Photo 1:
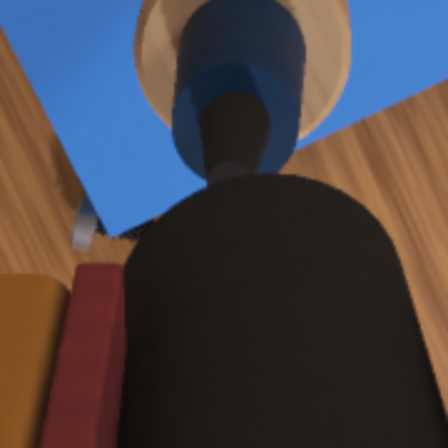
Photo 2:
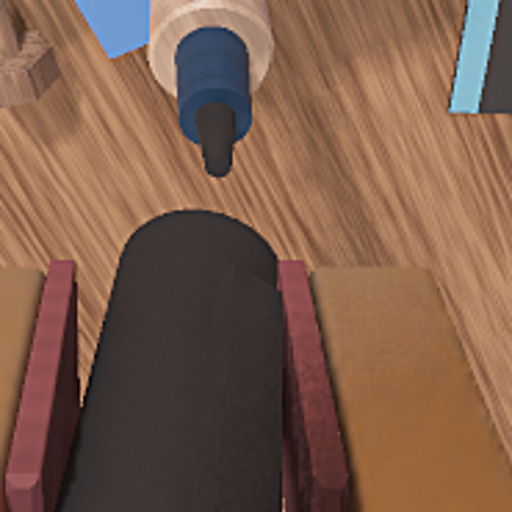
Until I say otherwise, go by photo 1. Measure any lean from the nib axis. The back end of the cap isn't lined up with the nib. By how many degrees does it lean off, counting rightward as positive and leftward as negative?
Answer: +8°
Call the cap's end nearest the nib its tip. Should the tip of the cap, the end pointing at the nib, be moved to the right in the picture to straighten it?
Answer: Yes
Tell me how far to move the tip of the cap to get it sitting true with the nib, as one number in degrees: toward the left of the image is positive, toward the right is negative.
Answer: -8°
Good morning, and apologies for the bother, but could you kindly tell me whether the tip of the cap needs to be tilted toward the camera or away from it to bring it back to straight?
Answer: Away
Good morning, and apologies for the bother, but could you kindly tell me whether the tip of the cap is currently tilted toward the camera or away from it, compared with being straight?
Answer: Toward
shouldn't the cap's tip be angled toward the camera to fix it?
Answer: no
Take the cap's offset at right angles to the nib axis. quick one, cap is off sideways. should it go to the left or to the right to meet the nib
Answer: to the left
